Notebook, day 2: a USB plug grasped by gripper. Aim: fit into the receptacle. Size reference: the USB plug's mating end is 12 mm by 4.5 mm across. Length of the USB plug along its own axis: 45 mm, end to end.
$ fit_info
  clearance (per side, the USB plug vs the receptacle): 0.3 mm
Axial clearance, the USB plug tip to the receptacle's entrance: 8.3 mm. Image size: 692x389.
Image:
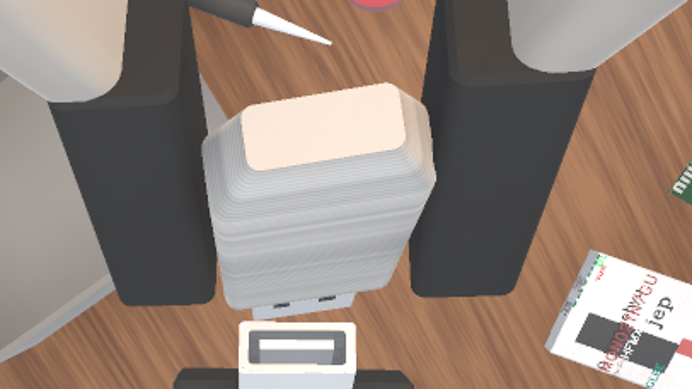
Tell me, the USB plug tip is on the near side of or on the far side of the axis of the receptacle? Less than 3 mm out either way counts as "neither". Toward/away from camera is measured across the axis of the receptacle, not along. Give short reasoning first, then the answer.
Tip at [299, 296], receptacle at [297, 347]
Gap along the axis ≈ 8.3 mm
Pushed straight in, it lands at [296, 331]
Its miss has a component of 15.3 px to the far side
Scale that way ≈ 6.72 px/mm
Offset = 15.3 / 6.72 = 2.3 mm
Final answer: neither
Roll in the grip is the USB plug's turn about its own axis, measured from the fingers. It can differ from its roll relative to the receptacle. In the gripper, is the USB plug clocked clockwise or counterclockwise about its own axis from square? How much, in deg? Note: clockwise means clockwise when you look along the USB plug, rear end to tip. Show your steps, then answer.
Across its tip, its midline runs from [251, 303] to [349, 288]
Square in the fingers, that would run from [250, 297] to [349, 295]
So it's rolled about 8° counterclockwise
Final answer: Counterclockwise, 8 deg
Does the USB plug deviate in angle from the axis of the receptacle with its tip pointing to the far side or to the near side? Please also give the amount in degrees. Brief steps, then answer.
Tip at [299, 296]
30 mm back along its center line: [312, 204]
If it were straight, that would be at [316, 110]
The difference has a component of 83.3 px to the near side
At about 8.93 px/mm, that's 83.3 / 8.93 = 9.3 mm
Its rear end leans asin(9.3 / 30) = 18° that way, so its tip points to the far side
Final answer: Far side, 18 deg
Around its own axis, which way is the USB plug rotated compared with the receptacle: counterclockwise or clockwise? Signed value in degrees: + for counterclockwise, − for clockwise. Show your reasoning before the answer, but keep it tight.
Across its tip, its midline runs from [251, 303] to [349, 288]
Matched to the receptacle, that would run from [250, 296] to [349, 296]
So it's rolled about 9° counterclockwise
Final answer: 9
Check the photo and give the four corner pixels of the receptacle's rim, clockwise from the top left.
[248, 329], [345, 330], [346, 365], [248, 364]
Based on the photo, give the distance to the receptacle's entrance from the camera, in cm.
11.9 cm
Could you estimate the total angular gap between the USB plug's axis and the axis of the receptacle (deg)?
18 deg
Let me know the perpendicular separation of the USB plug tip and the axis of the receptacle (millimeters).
2.3 mm
